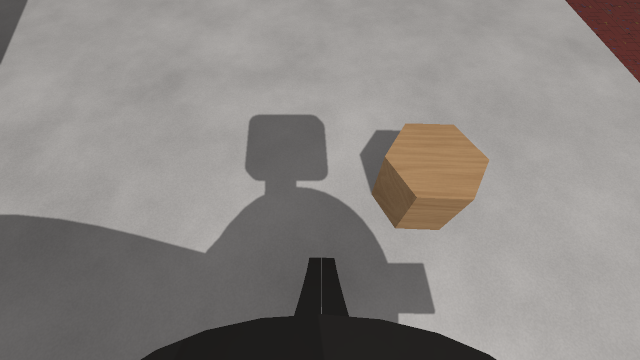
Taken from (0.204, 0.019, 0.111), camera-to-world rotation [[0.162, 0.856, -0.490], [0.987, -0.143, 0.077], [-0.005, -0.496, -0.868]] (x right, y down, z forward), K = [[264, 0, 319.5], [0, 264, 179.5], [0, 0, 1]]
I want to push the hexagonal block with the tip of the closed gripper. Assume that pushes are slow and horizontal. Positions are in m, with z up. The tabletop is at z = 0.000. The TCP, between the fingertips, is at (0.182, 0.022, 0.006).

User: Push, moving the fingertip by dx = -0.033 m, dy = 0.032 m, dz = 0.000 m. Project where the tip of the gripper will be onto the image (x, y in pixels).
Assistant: (379, 180)

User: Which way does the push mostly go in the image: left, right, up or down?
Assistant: up

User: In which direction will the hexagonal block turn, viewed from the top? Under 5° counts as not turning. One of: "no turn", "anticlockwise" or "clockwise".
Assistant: clockwise

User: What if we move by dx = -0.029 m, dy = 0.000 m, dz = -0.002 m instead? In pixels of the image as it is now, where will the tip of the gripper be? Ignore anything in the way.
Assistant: (311, 200)
